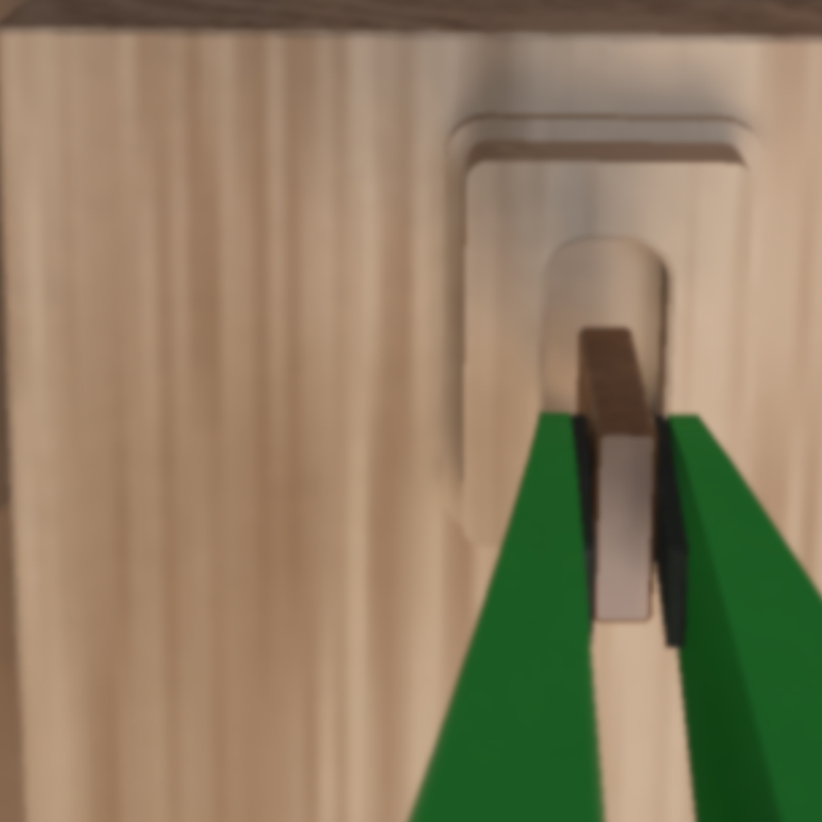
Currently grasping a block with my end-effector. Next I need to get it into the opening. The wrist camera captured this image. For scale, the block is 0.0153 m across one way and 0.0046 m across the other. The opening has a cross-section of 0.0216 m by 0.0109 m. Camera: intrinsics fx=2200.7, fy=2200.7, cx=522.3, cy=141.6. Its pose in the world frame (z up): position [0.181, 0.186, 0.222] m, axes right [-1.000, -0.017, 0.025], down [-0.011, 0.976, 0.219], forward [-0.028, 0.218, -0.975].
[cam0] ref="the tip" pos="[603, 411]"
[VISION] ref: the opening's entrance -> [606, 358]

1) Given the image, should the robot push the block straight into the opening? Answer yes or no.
Yes. It's lined up and straight, so guide it straight in.
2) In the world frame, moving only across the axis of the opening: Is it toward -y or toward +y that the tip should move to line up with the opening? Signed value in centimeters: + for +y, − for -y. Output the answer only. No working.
-0.18
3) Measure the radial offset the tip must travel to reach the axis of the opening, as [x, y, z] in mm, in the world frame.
[-0.8, -1.8, 0.0]
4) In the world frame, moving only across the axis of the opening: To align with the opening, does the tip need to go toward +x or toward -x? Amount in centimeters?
0.08 cm -x
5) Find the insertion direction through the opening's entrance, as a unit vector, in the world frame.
[0.00, 0.00, -1.00]
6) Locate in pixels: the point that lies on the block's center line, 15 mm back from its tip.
[614, 475]
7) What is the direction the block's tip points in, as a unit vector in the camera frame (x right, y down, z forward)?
[-0.03, -0.22, 0.98]
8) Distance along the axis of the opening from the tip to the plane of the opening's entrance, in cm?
0.90 cm
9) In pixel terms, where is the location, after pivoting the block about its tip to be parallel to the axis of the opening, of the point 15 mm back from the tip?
[614, 475]
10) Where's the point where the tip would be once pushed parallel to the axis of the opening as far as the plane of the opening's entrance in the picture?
[596, 377]
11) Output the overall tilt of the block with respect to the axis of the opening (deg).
0
